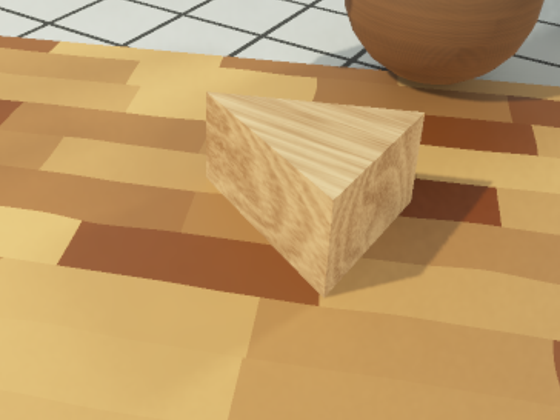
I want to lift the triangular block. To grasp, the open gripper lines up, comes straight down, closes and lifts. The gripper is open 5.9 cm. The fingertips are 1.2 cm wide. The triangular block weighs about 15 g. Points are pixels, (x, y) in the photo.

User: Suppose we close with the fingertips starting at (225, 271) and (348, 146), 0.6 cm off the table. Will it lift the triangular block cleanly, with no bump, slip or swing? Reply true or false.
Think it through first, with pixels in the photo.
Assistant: Way in: clear.
The fingers overlap it by 1.9 cm from their tips.
Width at the pads: 3.0 cm
Once gripped, the pads press on it about 25° from head-on.
Weight: about 15 g
Center of mass: (315, 177), 0.3 cm horizontally from the middle of where it's gripped
The pads can hold that.
Answer: true
